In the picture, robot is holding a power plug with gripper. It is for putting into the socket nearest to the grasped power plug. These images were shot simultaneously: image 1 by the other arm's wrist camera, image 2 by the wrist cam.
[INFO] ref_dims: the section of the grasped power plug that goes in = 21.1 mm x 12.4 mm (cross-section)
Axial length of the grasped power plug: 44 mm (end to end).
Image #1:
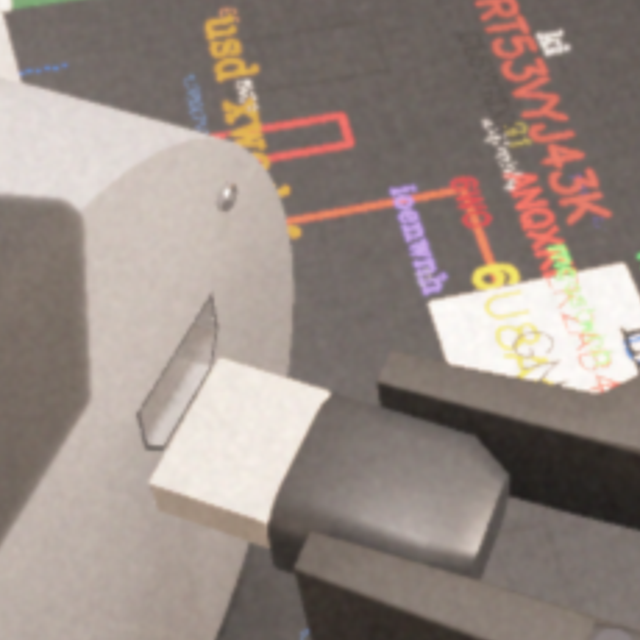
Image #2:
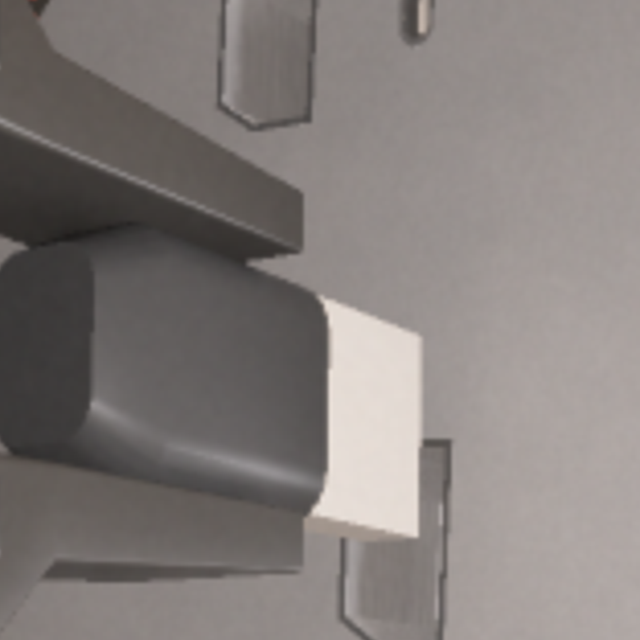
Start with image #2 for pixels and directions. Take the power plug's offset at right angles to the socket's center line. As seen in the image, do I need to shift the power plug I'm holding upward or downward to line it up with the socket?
downward

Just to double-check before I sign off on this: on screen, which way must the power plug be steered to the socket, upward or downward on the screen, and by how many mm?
Downward, 10.4 mm

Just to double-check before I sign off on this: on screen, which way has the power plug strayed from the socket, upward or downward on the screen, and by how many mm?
Upward, 10.4 mm
